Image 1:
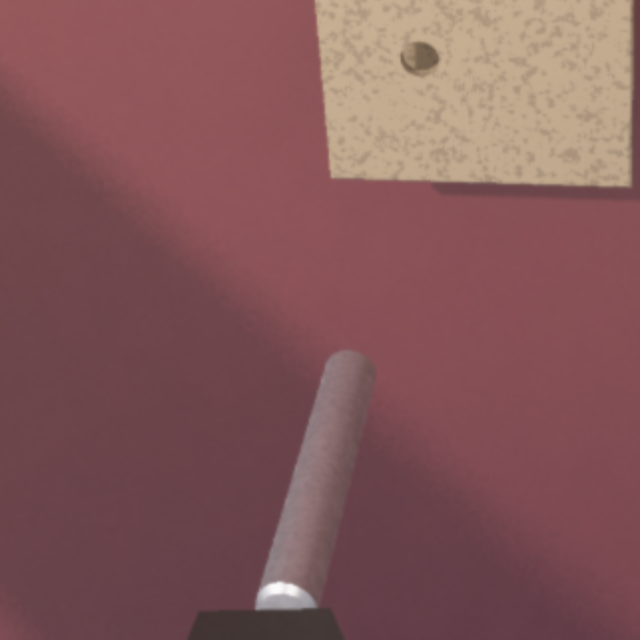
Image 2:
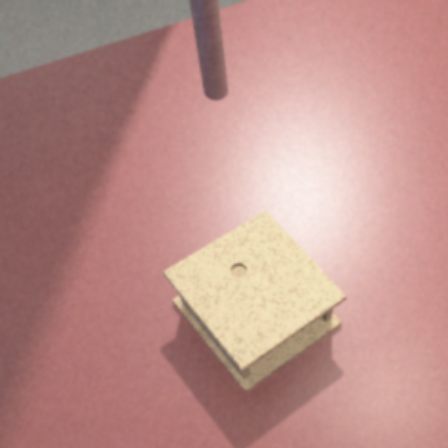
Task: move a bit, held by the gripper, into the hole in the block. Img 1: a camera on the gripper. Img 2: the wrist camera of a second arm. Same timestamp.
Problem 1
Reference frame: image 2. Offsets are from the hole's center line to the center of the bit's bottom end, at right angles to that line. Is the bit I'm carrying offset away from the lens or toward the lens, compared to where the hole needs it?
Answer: It's offset toward the lens.

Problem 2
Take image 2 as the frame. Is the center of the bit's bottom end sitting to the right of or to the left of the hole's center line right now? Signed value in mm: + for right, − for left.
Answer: 0.4

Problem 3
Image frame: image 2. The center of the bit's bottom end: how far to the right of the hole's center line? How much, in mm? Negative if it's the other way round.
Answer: 0.4

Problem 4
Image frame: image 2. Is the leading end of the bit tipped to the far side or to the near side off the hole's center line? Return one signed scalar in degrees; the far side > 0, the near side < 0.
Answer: 0

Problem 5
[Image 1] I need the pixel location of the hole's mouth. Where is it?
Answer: [419, 59]

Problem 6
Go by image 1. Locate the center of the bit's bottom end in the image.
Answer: [351, 368]

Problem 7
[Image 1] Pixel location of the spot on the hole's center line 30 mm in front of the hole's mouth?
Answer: [391, 157]

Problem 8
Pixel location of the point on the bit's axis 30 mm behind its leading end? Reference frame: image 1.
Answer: [296, 572]

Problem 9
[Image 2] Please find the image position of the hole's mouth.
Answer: [238, 269]

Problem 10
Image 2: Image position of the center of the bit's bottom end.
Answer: [216, 93]

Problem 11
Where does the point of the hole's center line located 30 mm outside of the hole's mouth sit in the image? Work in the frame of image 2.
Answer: [231, 214]

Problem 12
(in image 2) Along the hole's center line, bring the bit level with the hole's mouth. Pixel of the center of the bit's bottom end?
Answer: [240, 275]

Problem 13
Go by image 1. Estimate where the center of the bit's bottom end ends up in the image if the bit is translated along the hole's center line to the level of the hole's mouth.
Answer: [434, 64]
